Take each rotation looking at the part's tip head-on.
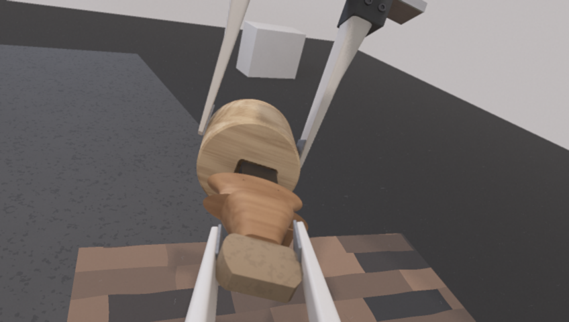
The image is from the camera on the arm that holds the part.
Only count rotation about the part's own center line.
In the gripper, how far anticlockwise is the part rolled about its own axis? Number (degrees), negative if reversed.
22
